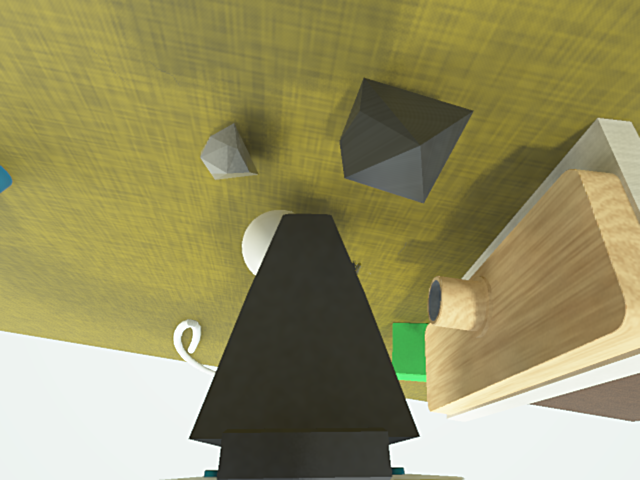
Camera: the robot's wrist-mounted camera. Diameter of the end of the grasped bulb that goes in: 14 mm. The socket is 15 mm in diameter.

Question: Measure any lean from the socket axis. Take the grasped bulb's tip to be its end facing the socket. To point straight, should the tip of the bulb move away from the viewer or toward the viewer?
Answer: away

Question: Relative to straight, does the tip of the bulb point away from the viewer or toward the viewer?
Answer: toward

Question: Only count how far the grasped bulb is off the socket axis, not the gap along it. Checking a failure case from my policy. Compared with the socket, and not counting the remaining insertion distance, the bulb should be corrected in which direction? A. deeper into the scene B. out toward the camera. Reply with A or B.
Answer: A

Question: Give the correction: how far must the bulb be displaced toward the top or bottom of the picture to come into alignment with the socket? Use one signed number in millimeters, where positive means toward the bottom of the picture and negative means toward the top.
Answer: +3.3 mm

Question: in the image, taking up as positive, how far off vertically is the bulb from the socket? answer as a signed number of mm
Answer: +3.3 mm

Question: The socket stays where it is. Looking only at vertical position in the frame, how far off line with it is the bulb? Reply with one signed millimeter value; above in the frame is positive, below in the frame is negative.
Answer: +3.3 mm

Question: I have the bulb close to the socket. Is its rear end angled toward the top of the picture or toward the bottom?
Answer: Top
